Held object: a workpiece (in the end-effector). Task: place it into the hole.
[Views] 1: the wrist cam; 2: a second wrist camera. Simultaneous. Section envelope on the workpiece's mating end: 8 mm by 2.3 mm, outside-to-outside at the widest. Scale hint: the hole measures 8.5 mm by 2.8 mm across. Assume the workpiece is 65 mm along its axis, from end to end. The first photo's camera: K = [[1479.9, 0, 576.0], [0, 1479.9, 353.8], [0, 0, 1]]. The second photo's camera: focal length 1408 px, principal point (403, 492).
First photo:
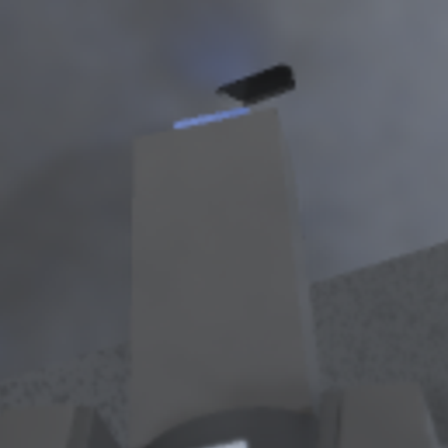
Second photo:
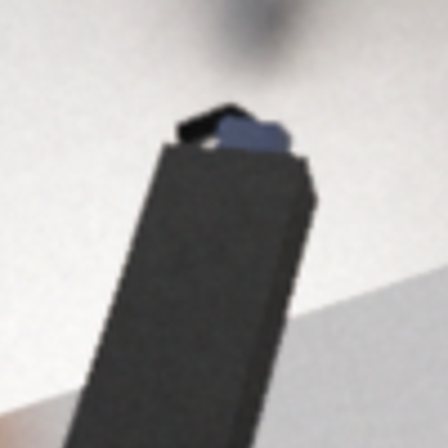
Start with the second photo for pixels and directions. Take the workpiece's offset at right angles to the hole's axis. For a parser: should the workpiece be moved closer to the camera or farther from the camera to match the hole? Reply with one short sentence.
It should be moved farther from the camera.
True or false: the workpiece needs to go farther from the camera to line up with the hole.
True
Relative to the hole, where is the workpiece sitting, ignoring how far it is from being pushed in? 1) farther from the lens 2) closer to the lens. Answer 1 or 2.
2
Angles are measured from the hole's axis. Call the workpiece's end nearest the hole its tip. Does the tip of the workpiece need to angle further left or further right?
Further left
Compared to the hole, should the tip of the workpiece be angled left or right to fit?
Left.
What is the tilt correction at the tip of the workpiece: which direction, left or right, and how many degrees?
Left, 9°
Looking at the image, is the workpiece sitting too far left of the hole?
No
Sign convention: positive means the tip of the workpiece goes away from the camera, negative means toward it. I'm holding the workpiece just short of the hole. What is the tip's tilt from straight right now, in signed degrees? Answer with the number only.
-14
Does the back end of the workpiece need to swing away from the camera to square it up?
No
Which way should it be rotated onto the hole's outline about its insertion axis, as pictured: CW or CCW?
CCW
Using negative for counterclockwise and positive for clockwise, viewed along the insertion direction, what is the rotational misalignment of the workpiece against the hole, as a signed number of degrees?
+19°
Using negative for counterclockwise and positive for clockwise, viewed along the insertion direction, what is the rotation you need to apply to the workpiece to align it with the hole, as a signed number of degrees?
-19°
